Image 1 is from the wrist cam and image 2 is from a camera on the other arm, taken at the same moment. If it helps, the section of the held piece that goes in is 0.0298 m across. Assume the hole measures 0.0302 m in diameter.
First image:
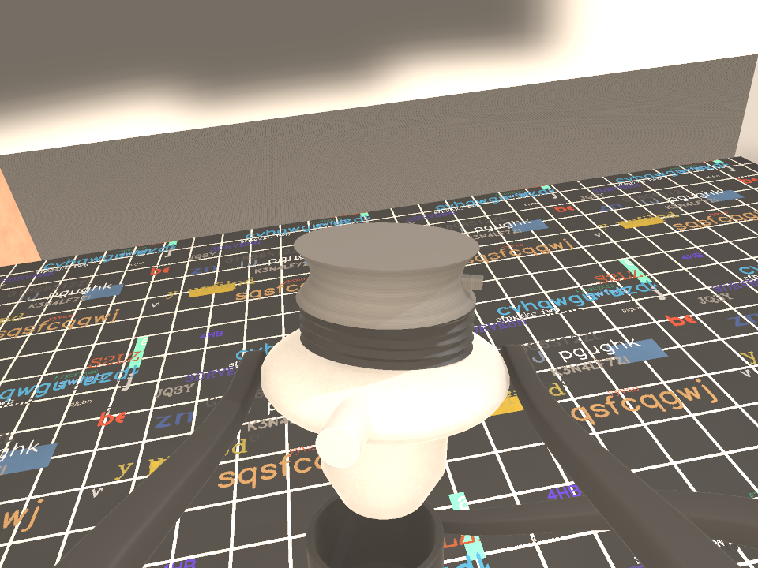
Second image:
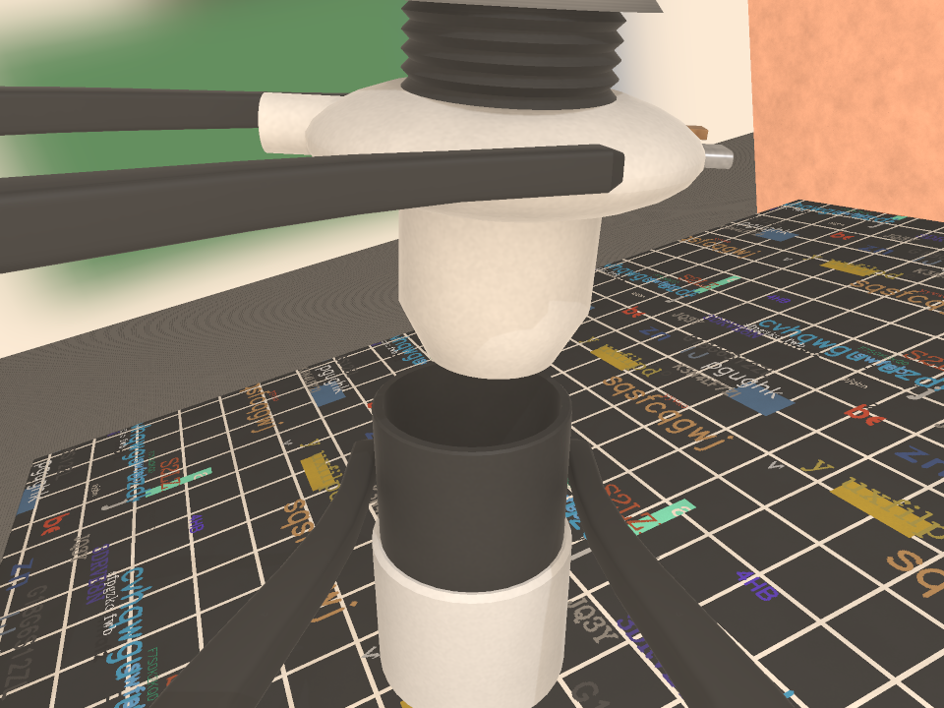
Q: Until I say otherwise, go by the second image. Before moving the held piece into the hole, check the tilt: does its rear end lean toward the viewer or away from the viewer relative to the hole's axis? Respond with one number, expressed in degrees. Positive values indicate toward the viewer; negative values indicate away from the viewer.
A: 1.2
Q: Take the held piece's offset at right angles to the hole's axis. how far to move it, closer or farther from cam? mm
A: farther, 1.5 mm
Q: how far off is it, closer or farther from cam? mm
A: closer, 1.5 mm
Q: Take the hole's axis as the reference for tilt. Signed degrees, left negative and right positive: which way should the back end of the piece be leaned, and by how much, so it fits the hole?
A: -2.8°
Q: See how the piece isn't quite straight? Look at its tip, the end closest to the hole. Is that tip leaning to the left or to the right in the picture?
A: Left
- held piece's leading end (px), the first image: (383, 489)
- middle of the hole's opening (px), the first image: (374, 530)
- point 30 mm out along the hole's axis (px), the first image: (371, 426)
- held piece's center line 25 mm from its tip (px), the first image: (384, 398)
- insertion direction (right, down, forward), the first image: [0.02, 0.93, 0.36]
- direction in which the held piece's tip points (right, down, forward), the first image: [-0.01, 0.95, 0.32]
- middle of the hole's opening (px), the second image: (472, 399)
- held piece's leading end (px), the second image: (490, 348)
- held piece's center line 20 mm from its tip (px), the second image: (498, 228)
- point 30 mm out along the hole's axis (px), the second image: (472, 225)
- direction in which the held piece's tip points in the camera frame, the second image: [-0.05, 0.90, 0.44]
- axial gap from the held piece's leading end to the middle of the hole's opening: 10.1 mm
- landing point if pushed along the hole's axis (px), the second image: (490, 403)
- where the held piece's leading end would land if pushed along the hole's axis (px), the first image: (383, 522)
